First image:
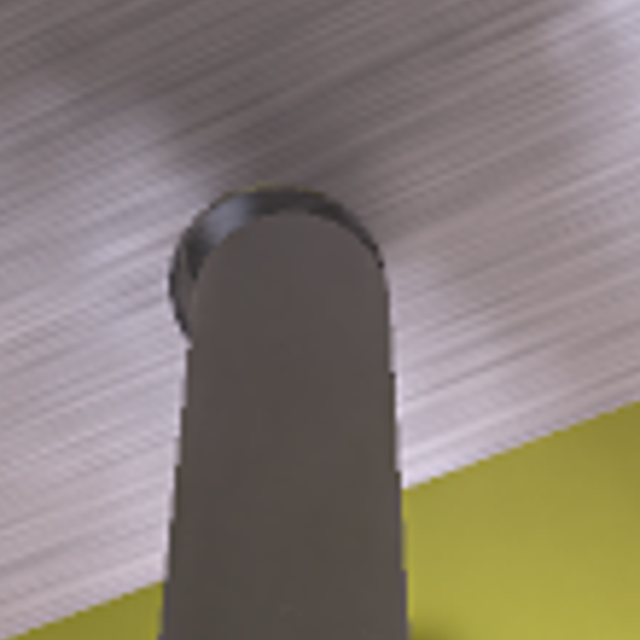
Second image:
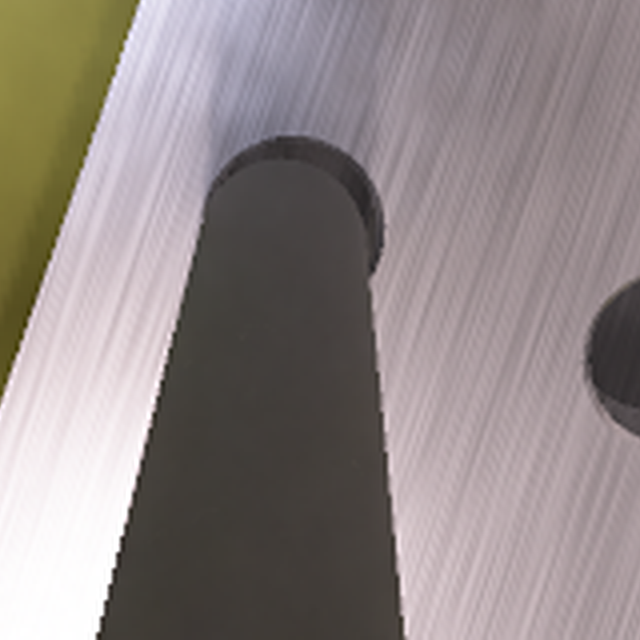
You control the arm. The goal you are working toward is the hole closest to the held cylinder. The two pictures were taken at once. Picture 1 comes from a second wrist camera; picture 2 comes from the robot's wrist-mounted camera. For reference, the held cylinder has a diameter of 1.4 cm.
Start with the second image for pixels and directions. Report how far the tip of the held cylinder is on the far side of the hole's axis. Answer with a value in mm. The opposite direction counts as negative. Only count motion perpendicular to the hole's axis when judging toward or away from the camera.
0.5
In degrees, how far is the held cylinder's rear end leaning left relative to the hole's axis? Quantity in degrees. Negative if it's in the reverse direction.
3.0
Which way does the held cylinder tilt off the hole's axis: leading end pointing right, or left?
right
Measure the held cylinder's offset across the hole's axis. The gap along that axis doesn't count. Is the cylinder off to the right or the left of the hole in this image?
The left
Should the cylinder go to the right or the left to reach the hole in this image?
The right
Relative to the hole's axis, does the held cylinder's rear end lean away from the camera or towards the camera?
towards
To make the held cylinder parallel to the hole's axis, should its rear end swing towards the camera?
no
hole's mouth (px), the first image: [277, 288]
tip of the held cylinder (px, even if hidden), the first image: [291, 294]
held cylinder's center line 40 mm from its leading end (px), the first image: [284, 608]
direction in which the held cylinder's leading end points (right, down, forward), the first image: [0.01, -0.62, 0.79]
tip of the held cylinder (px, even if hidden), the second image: [282, 237]
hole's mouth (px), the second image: [293, 228]
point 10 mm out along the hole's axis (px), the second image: [297, 272]
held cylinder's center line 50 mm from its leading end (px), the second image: [258, 559]
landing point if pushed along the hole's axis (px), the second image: [282, 235]
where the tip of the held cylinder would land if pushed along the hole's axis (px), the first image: [291, 291]
